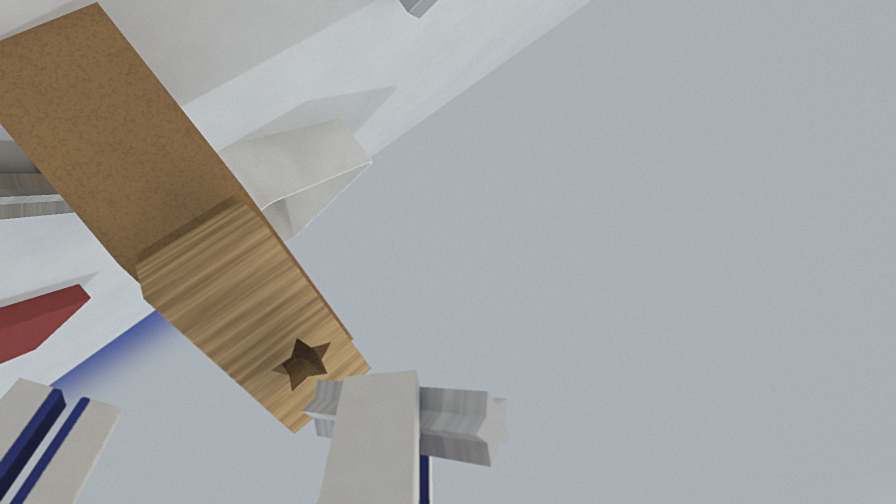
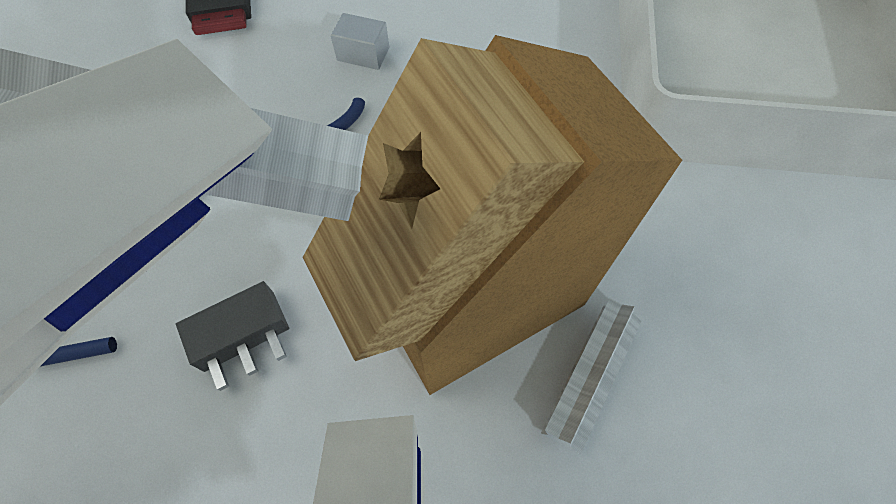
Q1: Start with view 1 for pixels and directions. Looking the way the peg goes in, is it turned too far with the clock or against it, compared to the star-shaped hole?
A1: With it
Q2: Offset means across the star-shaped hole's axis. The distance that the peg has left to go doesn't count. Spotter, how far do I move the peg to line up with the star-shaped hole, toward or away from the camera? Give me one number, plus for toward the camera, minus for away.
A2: +4.8 mm
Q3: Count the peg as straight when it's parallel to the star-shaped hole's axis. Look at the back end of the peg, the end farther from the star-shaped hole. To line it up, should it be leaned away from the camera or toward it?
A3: Away
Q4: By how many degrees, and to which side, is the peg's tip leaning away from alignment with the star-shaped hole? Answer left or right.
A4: 28 degrees, left
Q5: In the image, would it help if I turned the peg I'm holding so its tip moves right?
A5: Yes
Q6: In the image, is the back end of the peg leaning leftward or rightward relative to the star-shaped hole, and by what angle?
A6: Rightward, 28°
